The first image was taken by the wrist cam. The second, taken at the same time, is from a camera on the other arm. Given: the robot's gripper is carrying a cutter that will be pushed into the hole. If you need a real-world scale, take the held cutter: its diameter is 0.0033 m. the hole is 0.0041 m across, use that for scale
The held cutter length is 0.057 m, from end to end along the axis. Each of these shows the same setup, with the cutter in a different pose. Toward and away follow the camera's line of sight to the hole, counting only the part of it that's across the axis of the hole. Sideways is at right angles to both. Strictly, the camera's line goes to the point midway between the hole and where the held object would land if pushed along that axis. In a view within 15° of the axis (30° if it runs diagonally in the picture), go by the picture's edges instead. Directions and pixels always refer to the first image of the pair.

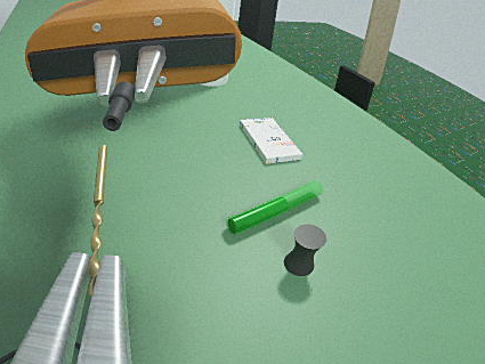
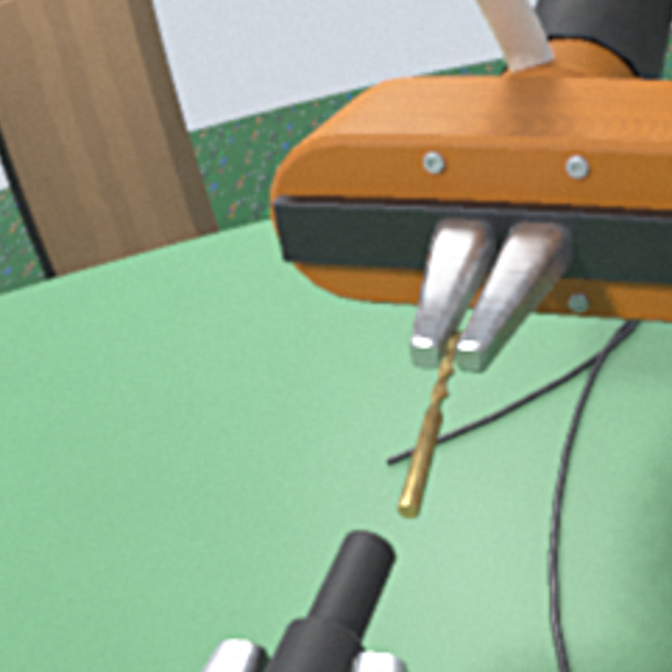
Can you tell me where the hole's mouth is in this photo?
(111, 123)

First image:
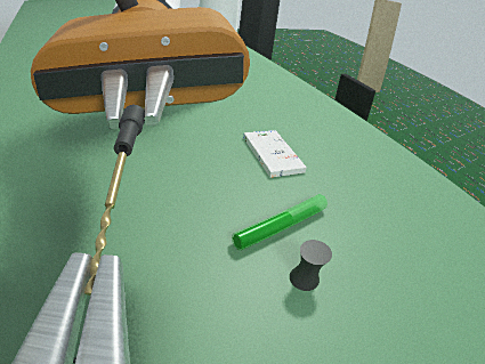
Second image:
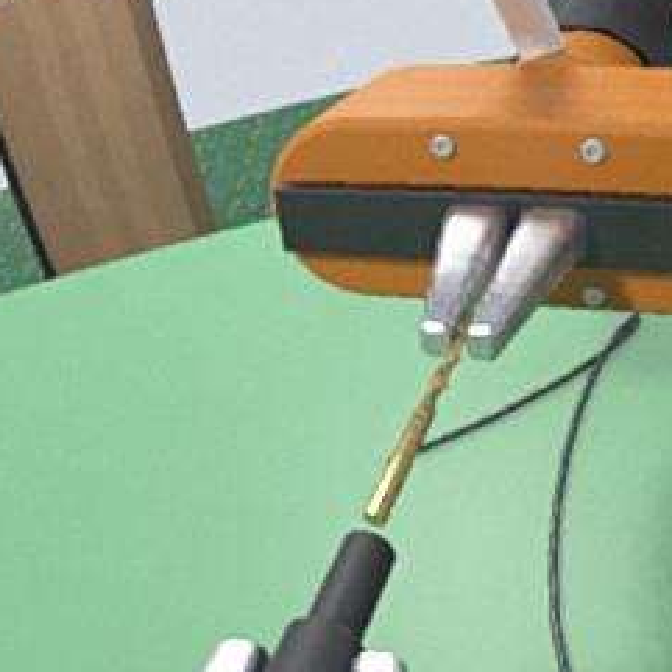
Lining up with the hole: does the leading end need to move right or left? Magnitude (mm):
left, 1 mm
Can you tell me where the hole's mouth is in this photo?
(122, 149)

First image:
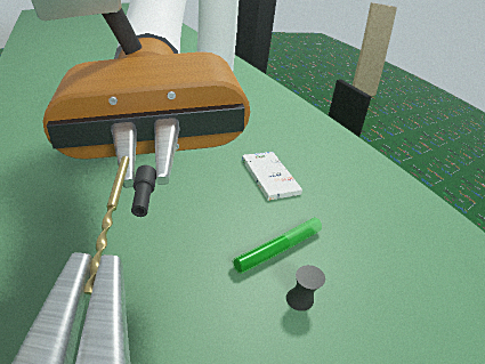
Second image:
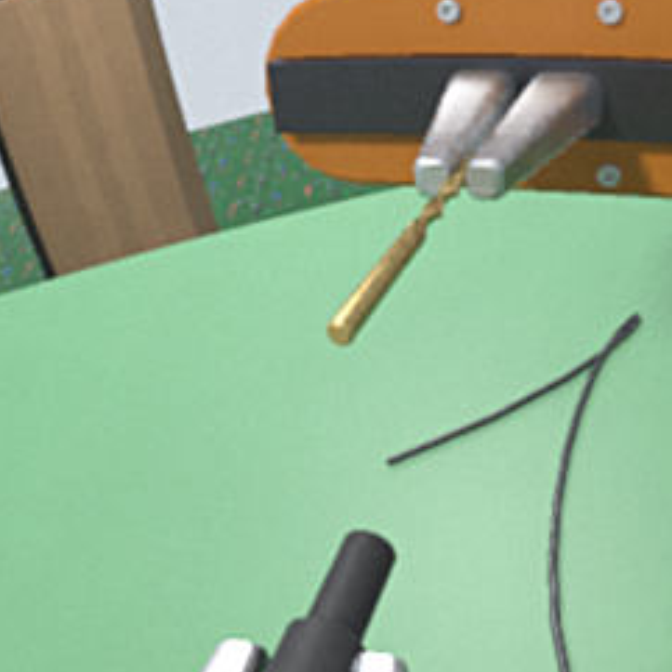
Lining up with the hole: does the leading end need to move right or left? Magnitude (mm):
right, 10 mm
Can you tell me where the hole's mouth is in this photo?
(139, 211)

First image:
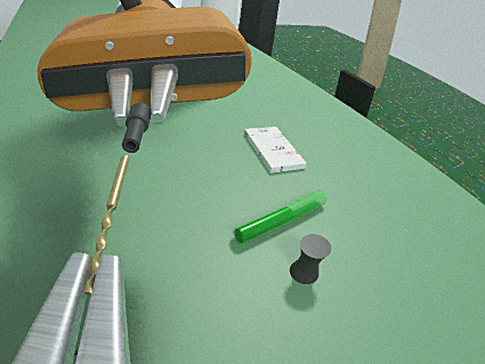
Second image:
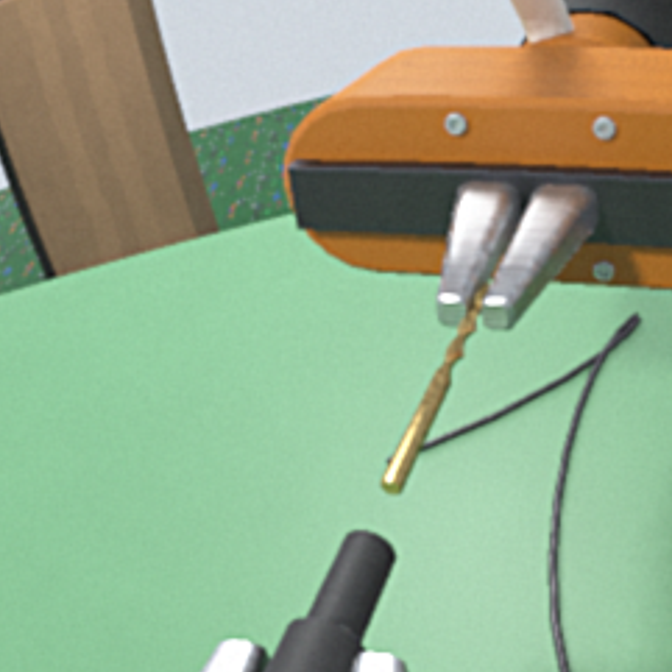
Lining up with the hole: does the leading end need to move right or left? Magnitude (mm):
right, 1 mm
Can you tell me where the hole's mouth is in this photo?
(130, 145)

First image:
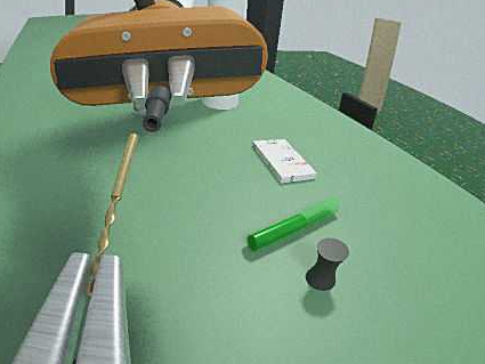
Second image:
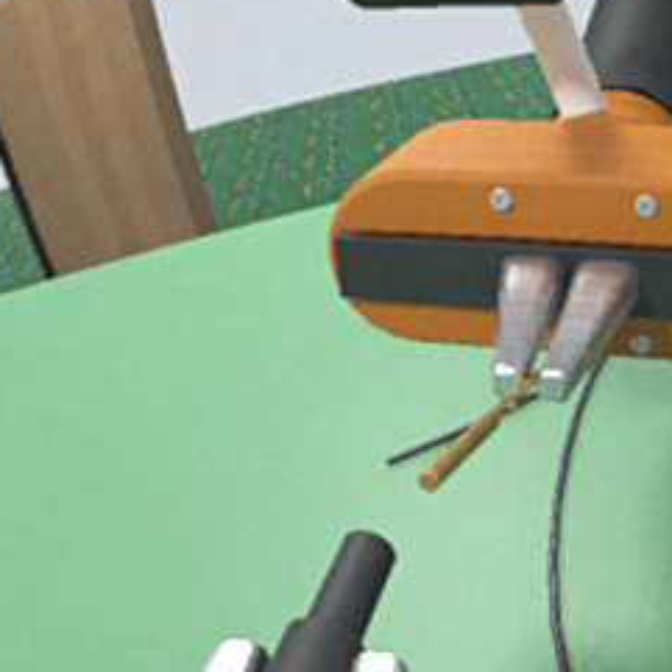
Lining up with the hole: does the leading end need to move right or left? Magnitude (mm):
right, 5 mm
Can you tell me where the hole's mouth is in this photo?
(151, 123)
